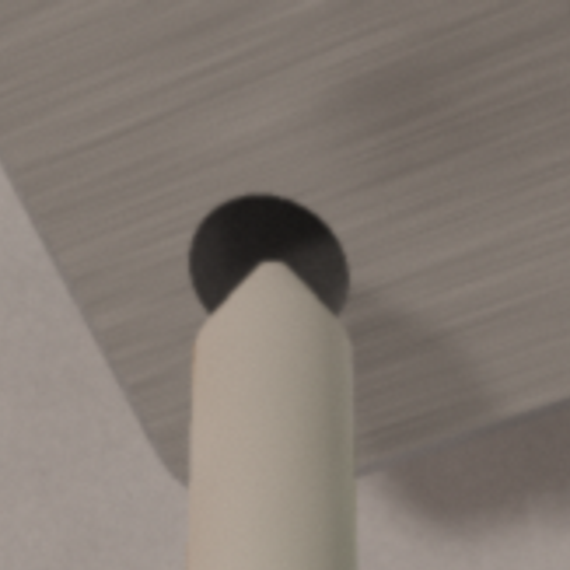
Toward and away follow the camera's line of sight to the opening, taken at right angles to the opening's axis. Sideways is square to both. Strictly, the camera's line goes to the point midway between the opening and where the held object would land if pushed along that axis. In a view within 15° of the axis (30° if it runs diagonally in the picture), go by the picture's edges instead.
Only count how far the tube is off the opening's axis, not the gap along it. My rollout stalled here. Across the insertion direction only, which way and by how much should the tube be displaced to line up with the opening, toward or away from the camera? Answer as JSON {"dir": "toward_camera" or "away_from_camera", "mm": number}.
{"dir": "away_from_camera", "mm": 6}

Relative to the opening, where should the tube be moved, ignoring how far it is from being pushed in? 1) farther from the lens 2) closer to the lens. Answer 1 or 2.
1

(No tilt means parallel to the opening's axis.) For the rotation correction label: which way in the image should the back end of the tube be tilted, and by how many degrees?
Left, 16°

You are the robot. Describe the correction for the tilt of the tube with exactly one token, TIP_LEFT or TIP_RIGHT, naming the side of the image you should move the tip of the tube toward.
TIP_RIGHT
